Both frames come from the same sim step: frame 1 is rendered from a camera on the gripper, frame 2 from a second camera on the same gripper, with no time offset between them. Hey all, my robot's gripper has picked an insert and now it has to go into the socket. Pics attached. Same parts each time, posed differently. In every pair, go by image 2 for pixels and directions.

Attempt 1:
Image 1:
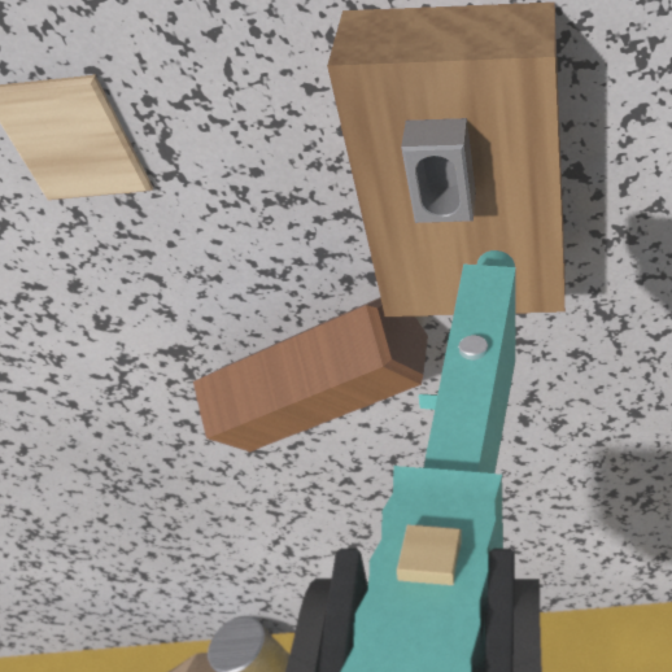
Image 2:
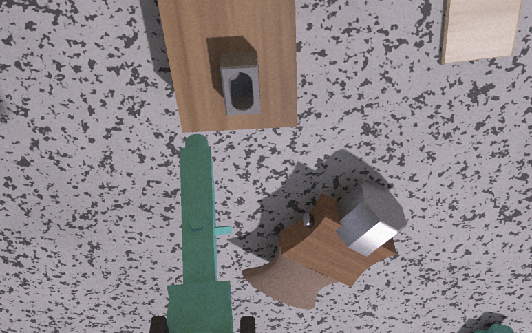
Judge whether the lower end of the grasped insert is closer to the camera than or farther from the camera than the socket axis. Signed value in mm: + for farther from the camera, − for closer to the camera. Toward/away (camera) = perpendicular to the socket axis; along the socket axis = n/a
2.0

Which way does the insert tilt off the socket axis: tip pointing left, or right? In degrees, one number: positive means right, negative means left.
-5
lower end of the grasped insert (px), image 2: [197, 149]
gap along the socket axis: 18.4 mm

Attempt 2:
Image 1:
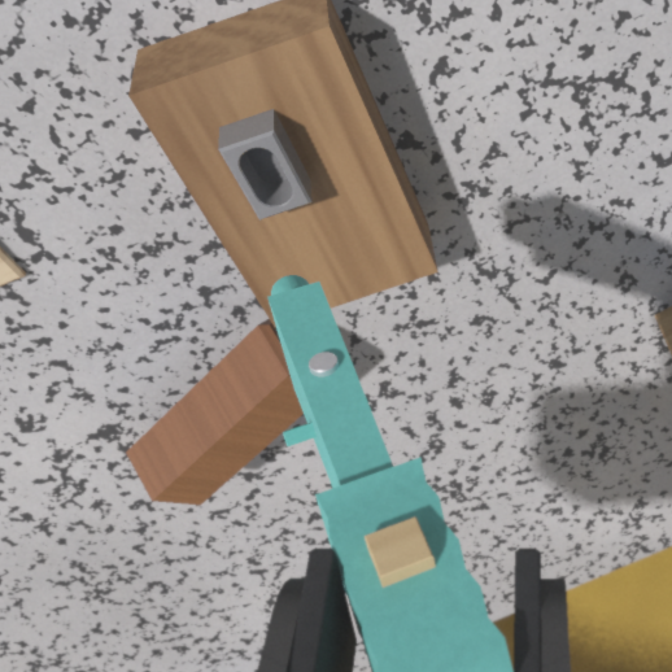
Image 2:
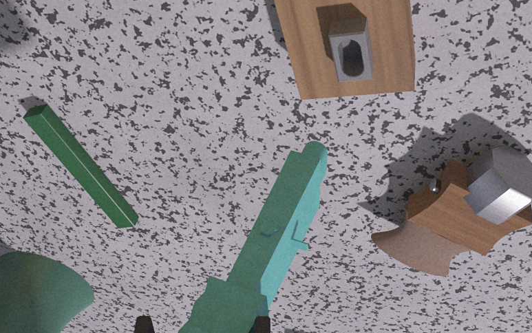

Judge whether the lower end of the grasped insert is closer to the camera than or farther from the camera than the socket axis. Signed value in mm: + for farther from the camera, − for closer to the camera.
2.3

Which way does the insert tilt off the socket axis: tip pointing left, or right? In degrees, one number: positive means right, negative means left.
12
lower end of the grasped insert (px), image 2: [316, 157]
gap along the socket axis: 30.5 mm

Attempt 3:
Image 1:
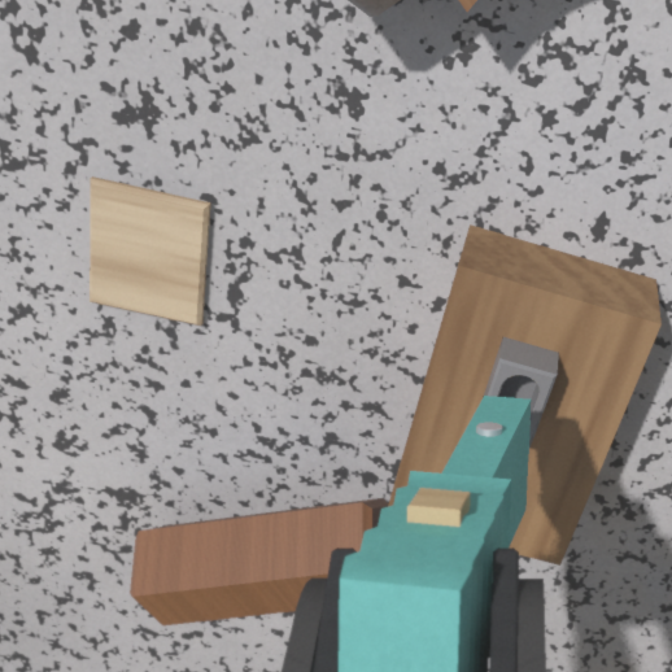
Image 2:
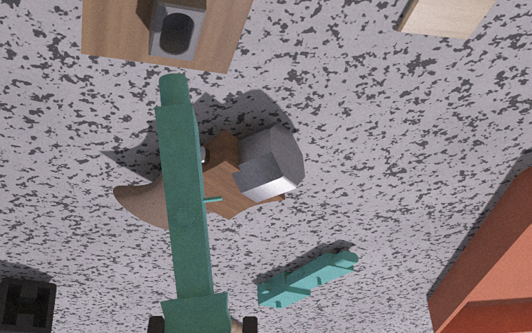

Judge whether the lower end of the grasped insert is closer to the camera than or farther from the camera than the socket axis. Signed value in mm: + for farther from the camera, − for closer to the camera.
1.5

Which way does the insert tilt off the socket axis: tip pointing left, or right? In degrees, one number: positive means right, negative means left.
-7
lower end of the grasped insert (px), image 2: [174, 83]
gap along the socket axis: 9.3 mm

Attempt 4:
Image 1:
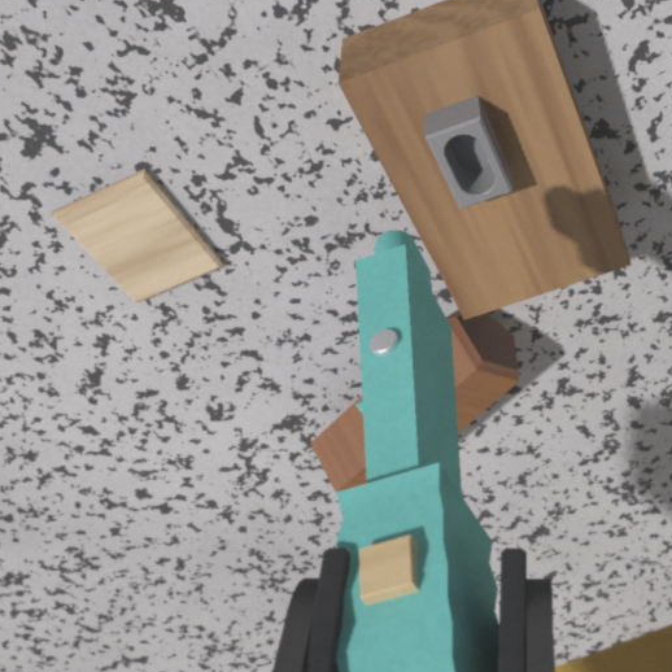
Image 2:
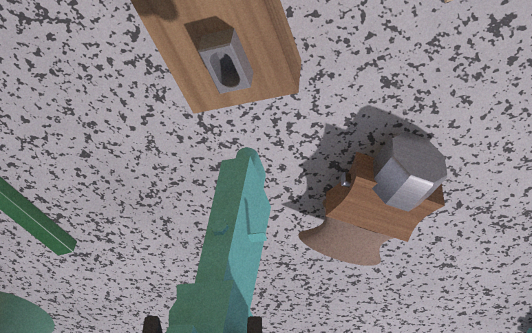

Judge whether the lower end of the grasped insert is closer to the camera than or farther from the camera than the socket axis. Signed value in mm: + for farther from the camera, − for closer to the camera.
2.4

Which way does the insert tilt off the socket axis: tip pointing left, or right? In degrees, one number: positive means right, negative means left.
2
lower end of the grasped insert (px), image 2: [251, 163]
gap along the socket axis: 24.8 mm
